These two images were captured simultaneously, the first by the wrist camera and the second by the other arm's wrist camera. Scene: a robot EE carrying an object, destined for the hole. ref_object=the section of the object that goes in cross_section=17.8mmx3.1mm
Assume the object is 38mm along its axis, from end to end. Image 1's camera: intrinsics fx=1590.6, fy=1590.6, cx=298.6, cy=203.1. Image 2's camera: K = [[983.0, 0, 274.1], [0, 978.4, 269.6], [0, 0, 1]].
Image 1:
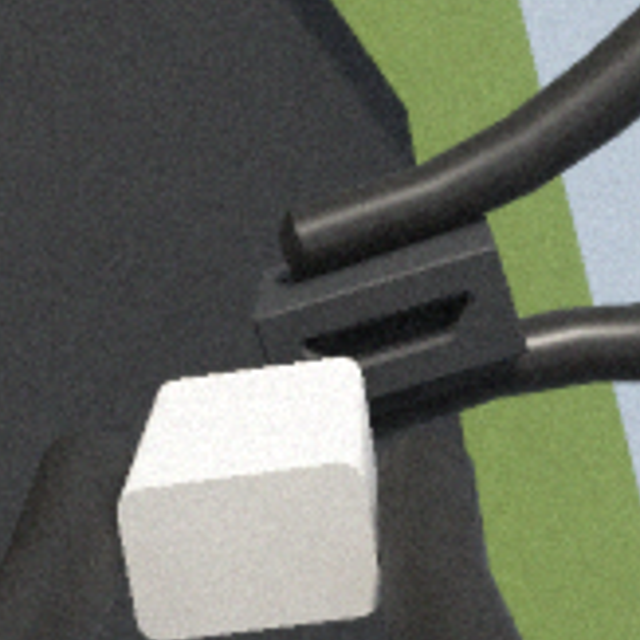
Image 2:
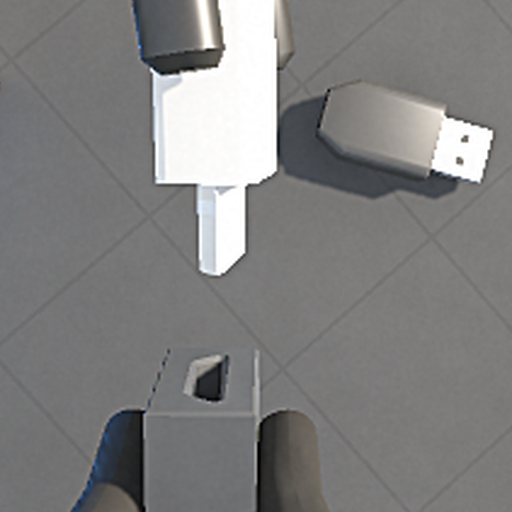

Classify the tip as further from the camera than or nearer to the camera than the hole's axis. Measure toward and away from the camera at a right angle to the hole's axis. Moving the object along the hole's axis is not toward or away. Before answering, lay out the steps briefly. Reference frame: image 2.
Image 2: tip at [221, 263], hole at [207, 376]
Image 1: tip at [272, 393], hole at [390, 336]
Let g be the gap along the axis, d the offset away from image 2's camera, and s the offset to the right in image 2
s ≈ 1.9 mm
In image 2 it looks 15.3 mm out along the axis: 0.96 g + 0.3 d = 15.3
In image 1 it looks -12.1 mm across the axis (right is positive): -0.95 d - 0.31 s = -12.1
Solving: g = 12.2 mm, d = 12.1 mm
=> further
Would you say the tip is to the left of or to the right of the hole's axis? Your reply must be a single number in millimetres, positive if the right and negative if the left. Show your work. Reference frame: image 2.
Tip at [221, 263], hole at [207, 376]
Gap along the axis ≈ 12.2 mm
Pushed straight in, it lands at [221, 350]
Its miss has a component of 14.2 px to the right
Scale that way ≈ 7.64 px/mm
Offset = 14.2 / 7.64 = 1.9 mm
=> +1.9
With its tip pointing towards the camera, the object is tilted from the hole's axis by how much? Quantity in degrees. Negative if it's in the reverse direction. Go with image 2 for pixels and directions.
0
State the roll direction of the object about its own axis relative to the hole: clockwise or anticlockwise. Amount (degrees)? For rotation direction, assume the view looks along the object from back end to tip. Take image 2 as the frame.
clockwise, 9°
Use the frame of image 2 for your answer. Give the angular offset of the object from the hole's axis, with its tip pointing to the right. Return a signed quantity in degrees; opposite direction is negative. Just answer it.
+1
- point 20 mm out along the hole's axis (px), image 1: [393, 394]
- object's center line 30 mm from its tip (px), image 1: [255, 512]
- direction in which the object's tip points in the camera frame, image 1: [0.03, -0.21, 0.98]
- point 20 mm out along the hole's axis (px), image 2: [206, 218]
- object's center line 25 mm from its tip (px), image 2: [217, 75]
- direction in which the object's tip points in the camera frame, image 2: [0.01, 0.98, 0.20]
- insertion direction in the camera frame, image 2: [-0.01, 0.98, 0.19]
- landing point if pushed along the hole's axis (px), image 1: [279, 358]
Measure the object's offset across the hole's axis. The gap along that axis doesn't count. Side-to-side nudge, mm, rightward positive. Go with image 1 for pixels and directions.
11.8 mm
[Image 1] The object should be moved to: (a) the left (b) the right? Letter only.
b
